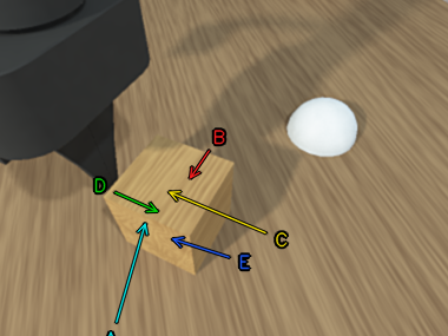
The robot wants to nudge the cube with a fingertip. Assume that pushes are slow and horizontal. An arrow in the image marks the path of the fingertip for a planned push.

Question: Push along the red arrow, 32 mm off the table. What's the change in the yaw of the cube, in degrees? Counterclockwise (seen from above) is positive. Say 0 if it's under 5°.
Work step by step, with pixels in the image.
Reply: The push goes from (209, 150) to (190, 177).
In the image, it goes mostly down.
The center of mass is at (176, 205). Projected to the push's height, it's at (175, 200).
The push's line passes through the center of mass.
Pushing down, through the center of mass, slides it with almost no turn.
Answer: 0
